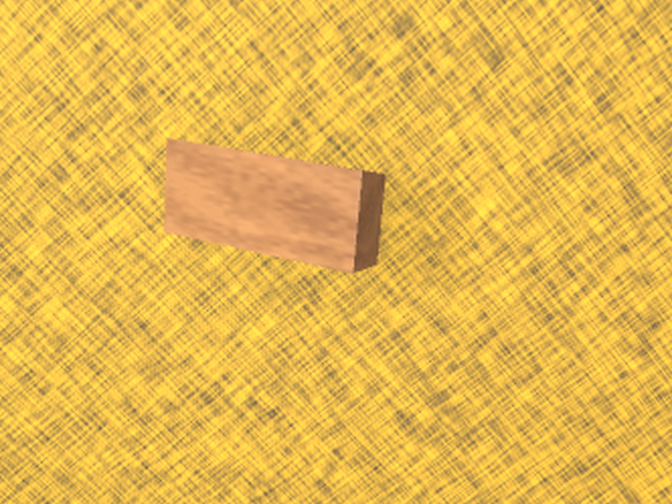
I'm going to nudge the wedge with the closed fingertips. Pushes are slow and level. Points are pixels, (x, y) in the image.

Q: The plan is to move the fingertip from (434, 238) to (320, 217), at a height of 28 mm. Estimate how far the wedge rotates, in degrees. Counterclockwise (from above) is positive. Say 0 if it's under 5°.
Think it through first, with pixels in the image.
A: In the image, it goes mostly left.
The center of mass is at (295, 208). Projected to the push's height, it's at (281, 208).
The push's line passes through the center of mass.
Pushing left, through the center of mass, slides it with almost no turn.
Answer: 0
